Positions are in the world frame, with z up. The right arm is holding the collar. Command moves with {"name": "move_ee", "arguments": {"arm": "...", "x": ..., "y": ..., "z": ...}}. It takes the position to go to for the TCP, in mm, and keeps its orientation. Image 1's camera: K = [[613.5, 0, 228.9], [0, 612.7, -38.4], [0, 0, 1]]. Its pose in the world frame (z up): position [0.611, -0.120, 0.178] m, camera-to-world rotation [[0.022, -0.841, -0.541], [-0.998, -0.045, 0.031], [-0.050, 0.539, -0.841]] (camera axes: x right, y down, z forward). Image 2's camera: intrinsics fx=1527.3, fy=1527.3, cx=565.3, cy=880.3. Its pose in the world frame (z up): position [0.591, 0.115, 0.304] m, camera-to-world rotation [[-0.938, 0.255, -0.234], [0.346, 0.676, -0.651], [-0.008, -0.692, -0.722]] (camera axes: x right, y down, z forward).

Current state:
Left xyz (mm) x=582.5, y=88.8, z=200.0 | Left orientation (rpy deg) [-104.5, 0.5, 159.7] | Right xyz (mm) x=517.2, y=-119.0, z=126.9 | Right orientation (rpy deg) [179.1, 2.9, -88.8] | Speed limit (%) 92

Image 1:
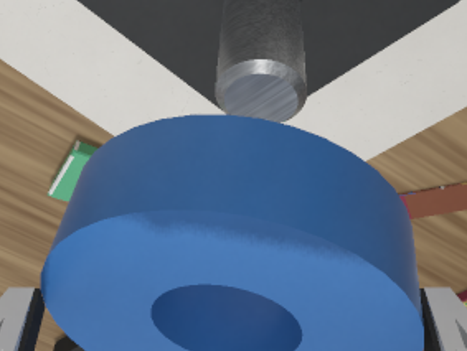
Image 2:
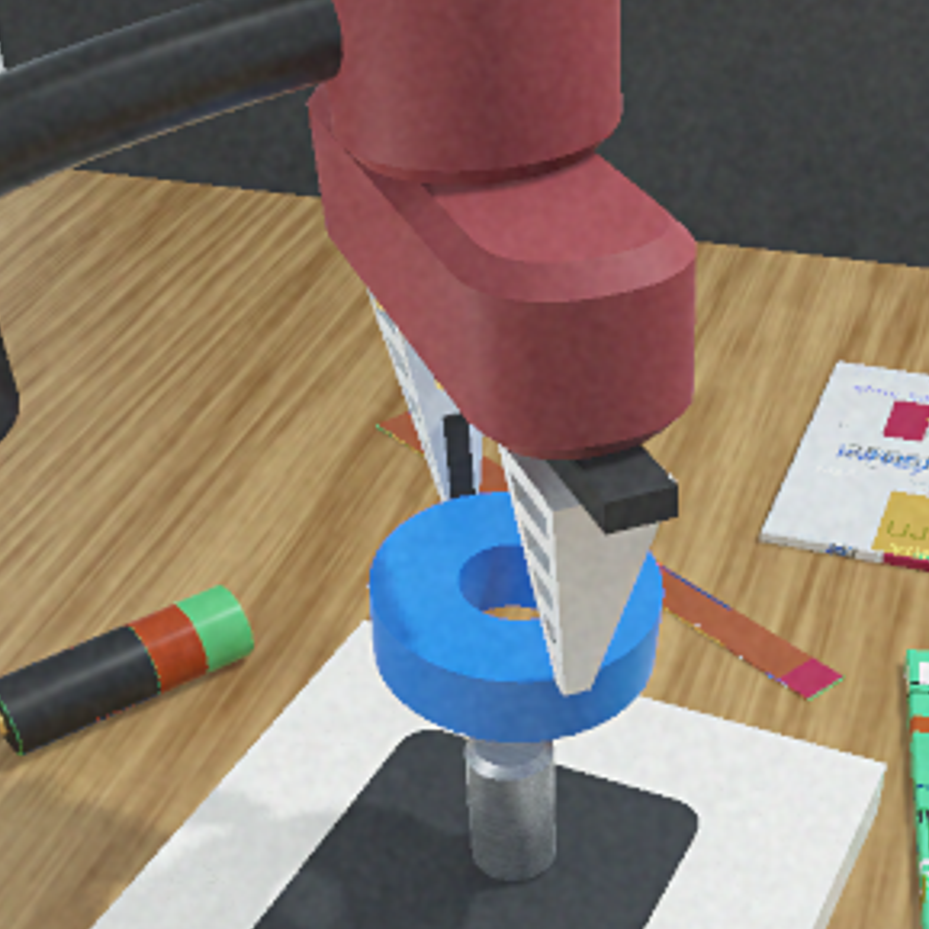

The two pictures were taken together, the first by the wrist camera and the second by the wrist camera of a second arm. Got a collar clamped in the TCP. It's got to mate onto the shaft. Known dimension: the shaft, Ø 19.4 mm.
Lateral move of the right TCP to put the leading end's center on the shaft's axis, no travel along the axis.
{"name": "move_ee", "arguments": {"arm": "right", "x": 518.3, "y": -122.4, "z": 126.9}}
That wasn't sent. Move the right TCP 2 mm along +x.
{"name": "move_ee", "arguments": {"arm": "right", "x": 519.2, "y": -119.0, "z": 126.9}}
